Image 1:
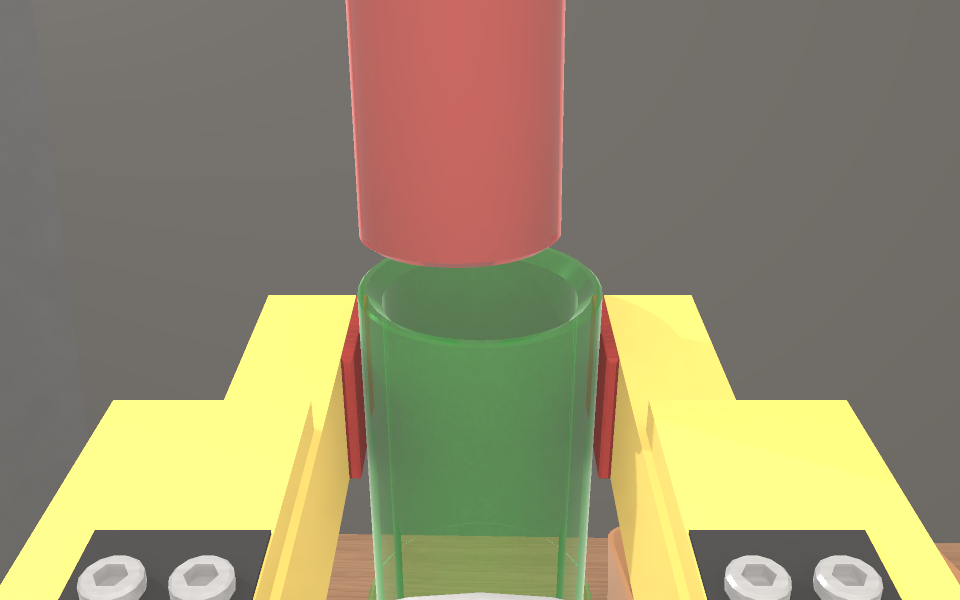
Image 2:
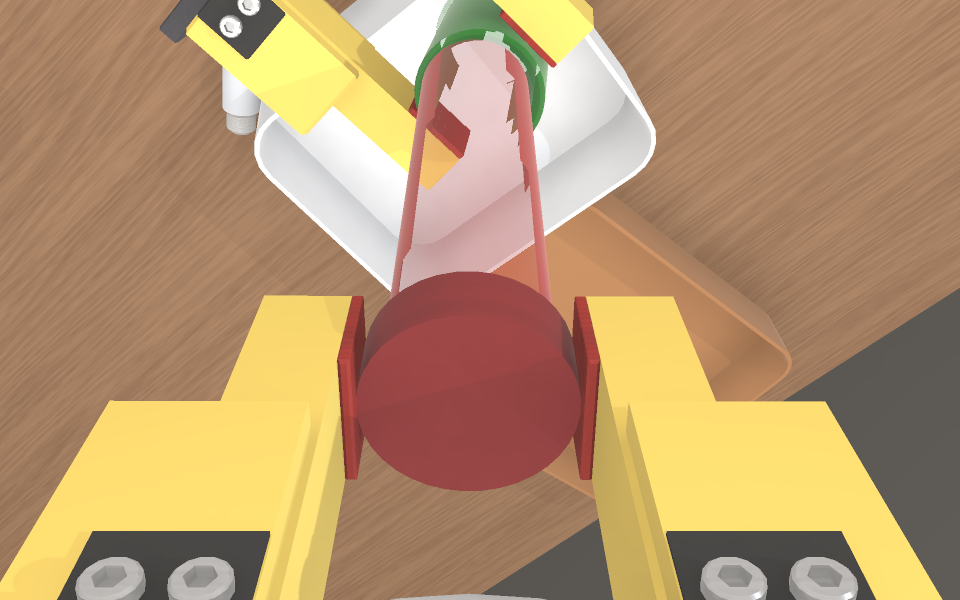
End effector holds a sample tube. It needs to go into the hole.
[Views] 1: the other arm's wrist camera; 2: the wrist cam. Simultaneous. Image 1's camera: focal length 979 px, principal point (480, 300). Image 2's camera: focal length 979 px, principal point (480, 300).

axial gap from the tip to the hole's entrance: 9 mm
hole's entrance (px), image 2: (479, 95)
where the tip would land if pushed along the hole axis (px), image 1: (461, 294)
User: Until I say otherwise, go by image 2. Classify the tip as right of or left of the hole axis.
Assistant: left
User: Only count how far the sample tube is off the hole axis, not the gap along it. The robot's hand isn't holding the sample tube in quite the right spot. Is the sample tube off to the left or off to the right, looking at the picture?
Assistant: It's off to the left.
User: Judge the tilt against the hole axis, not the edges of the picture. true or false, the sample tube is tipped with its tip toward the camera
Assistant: true
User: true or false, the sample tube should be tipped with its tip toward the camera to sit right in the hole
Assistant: false
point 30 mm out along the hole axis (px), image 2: (468, 134)
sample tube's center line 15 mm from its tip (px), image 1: (458, 127)
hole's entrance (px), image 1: (480, 285)
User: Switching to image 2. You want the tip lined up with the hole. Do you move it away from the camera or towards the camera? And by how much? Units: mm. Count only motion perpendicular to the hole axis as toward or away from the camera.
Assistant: 4 mm away
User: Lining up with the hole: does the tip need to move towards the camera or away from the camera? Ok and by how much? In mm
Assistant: 4 mm away
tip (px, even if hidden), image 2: (474, 90)
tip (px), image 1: (460, 238)
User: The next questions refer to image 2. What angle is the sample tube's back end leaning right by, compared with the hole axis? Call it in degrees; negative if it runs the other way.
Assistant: 5.5
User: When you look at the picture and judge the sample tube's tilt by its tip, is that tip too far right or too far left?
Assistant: The tip is too far left.
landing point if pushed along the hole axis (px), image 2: (477, 80)
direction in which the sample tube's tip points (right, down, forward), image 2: [0.00, -0.54, 0.84]
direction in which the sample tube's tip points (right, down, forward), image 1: [0.01, 0.93, 0.36]
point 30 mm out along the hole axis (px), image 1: (480, 74)
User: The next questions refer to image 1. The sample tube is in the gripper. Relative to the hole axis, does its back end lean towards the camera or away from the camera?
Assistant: away
